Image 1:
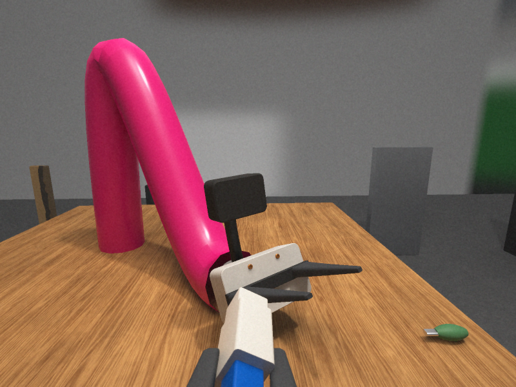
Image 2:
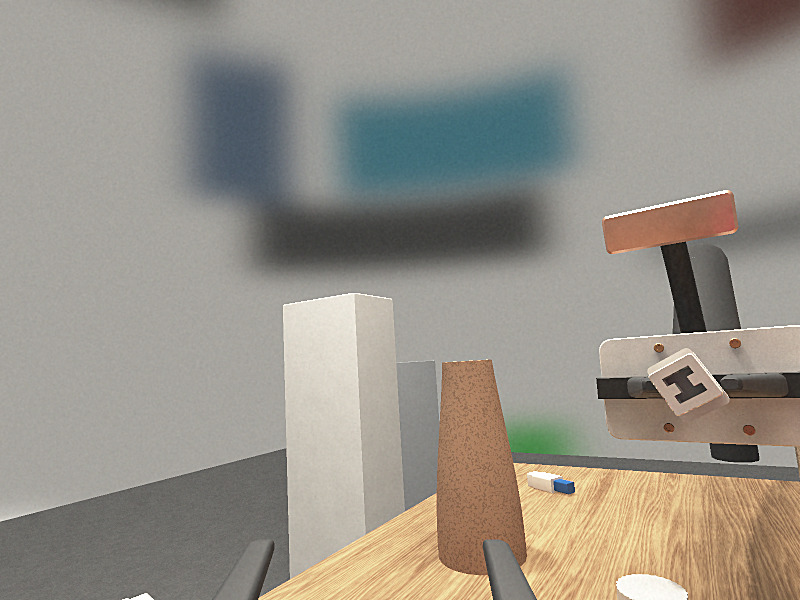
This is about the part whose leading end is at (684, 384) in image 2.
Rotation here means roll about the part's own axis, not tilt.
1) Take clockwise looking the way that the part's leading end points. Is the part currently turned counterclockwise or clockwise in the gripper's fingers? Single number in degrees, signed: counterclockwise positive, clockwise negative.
-28.1
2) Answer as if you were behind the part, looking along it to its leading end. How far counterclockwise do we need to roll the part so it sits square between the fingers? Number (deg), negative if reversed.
28.1
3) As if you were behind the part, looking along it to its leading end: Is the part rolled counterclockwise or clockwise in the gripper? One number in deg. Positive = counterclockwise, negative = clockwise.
-28.1
